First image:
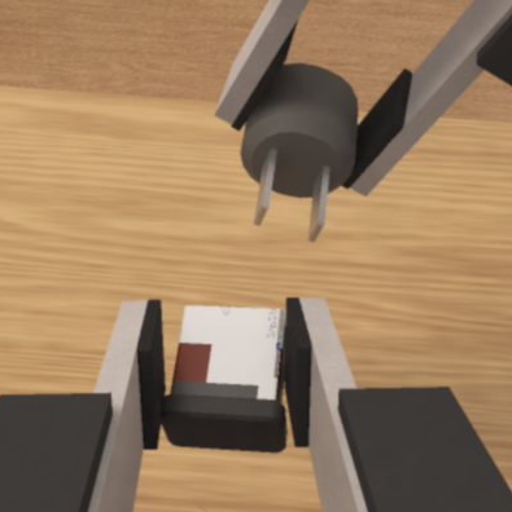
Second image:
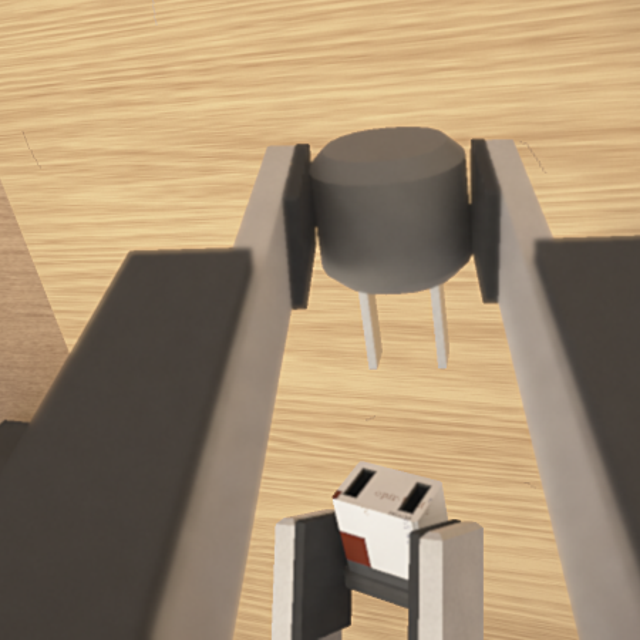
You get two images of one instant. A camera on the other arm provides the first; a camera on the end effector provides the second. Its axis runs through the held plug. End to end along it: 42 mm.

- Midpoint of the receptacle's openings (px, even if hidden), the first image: [237, 324]
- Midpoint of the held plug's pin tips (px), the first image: [288, 225]
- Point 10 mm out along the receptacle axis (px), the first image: [242, 282]
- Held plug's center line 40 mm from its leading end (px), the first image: [303, 105]
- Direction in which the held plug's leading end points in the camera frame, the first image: [-0.13, 0.83, -0.54]
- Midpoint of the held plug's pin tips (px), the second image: [410, 361]
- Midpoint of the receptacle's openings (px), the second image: [386, 490]
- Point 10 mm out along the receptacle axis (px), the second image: [378, 450]
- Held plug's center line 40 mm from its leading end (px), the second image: [385, 154]
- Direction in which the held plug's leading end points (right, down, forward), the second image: [0.10, 0.92, 0.38]
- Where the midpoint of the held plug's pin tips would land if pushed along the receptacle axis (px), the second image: [431, 482]
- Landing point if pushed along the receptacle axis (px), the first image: [276, 338]

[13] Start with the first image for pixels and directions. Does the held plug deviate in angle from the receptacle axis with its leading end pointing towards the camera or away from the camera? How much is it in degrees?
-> Towards, 4 degrees

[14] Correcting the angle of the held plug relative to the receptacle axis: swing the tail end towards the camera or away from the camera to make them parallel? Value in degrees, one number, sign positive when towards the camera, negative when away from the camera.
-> 4

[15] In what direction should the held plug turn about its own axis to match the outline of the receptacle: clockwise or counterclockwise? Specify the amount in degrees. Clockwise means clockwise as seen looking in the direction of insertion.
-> Clockwise, 21 degrees

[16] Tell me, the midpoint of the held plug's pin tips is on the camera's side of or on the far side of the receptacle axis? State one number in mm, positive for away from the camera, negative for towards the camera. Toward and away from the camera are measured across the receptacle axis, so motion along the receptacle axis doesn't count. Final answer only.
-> 4

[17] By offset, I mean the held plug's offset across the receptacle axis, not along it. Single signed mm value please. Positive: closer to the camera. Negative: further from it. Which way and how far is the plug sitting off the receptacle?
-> -4

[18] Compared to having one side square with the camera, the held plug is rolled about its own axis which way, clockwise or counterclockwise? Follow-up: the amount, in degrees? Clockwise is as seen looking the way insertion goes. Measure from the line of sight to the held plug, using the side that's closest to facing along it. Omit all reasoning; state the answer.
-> Counterclockwise, 14 degrees

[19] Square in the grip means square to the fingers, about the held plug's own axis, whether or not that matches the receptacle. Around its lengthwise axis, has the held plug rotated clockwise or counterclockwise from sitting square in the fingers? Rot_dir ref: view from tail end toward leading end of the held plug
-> Clockwise

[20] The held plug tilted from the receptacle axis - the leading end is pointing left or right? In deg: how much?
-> Left, 1 degree

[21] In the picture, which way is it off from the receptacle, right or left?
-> right

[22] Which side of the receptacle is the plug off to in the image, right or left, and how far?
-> Right, 8 mm

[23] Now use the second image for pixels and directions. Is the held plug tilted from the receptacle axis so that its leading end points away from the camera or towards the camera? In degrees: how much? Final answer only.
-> Towards, 3 degrees

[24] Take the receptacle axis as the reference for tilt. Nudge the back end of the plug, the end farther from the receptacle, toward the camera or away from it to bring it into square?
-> Toward the camera
